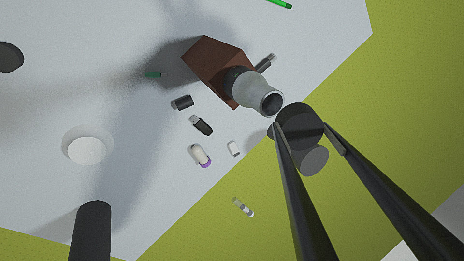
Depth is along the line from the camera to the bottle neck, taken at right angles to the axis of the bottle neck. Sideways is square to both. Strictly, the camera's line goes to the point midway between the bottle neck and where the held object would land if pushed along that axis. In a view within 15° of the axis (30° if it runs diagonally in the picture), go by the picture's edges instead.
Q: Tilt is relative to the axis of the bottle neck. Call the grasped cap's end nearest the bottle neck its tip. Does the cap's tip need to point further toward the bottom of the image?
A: Yes
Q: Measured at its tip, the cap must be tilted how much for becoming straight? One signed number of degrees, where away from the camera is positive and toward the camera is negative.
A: -16°
